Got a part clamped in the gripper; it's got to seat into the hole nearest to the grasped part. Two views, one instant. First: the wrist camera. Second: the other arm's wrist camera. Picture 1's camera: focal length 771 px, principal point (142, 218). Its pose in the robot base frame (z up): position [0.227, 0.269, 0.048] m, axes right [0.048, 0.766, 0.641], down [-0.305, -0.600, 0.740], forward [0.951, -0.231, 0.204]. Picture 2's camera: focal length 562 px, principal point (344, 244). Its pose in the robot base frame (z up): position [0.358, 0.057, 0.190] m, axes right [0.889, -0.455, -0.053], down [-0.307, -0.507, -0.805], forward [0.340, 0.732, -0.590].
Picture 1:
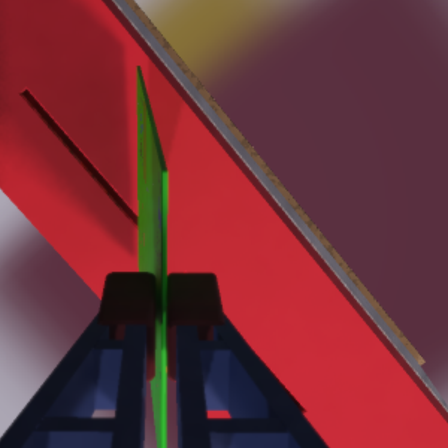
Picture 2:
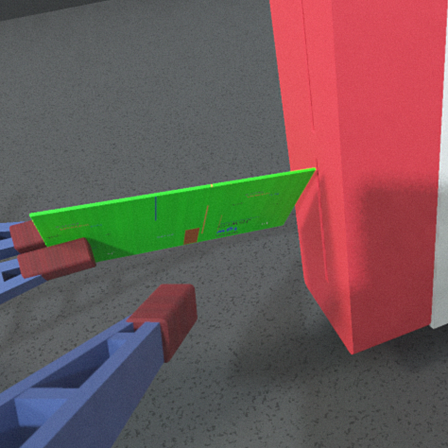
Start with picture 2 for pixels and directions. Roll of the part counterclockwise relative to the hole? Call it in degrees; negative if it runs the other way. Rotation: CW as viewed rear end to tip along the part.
-39
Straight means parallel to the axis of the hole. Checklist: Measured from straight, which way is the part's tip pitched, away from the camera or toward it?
The tip is pitched 3° away from the camera.
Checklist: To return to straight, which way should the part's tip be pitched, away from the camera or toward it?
The tip should be pitched 3° toward the camera.
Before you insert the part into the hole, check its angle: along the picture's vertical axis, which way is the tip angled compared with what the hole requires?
Down
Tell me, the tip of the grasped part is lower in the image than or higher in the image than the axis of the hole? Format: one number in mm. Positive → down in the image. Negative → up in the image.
-11.4
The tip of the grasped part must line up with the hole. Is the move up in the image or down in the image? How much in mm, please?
Down, 11.4 mm
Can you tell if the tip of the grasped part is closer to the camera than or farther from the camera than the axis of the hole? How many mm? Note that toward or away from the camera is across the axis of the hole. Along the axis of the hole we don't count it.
Farther, 4.7 mm
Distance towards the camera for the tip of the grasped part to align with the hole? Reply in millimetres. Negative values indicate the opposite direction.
4.7
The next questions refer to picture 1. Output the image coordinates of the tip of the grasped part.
(139, 170)
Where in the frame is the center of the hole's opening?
(93, 171)
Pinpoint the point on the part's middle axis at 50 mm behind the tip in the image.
(150, 246)
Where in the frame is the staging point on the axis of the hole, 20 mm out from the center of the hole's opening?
(86, 190)
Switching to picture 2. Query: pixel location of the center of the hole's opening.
(321, 224)
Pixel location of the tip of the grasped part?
(297, 199)
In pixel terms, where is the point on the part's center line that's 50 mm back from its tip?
(161, 224)
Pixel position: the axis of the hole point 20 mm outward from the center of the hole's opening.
(271, 239)
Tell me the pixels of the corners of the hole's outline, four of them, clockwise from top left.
(314, 159), (316, 161), (327, 280), (325, 278)
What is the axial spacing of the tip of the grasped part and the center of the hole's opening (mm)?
4.9 mm
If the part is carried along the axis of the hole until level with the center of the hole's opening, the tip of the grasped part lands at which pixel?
(309, 196)
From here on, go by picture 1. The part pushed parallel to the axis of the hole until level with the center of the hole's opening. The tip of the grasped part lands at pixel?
(139, 166)
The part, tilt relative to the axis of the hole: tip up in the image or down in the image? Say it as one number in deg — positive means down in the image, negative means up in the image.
-5
